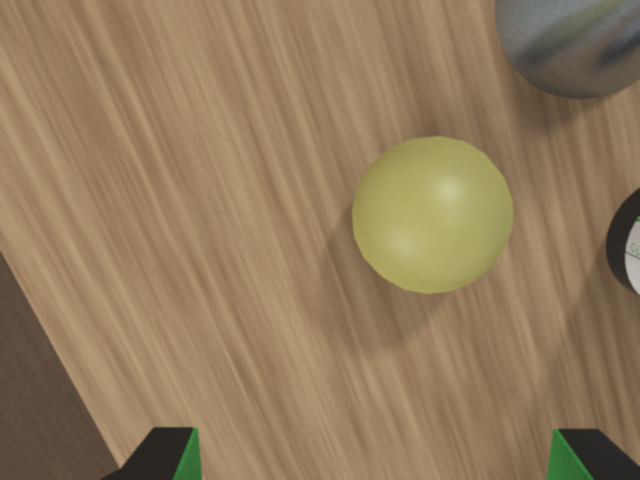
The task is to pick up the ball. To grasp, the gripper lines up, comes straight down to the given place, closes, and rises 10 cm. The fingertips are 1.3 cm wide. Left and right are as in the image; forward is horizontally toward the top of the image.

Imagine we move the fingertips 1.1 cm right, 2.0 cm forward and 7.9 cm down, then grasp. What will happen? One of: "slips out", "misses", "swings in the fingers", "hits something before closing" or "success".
hits something before closing
